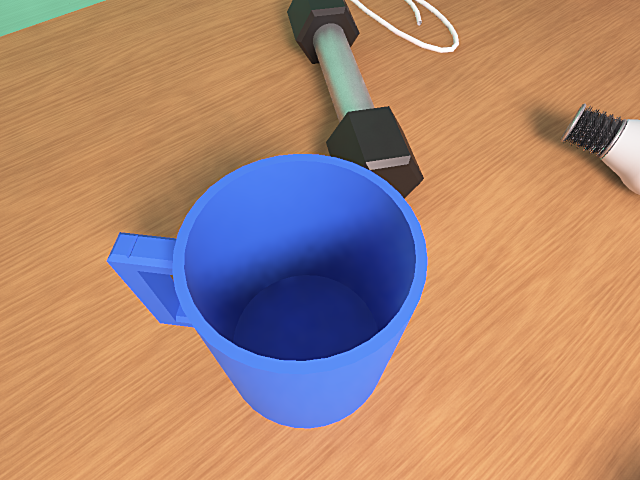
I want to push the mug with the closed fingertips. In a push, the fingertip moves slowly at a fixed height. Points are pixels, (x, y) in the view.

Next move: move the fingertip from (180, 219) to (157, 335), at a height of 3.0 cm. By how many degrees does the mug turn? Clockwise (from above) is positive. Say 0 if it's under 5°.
-33
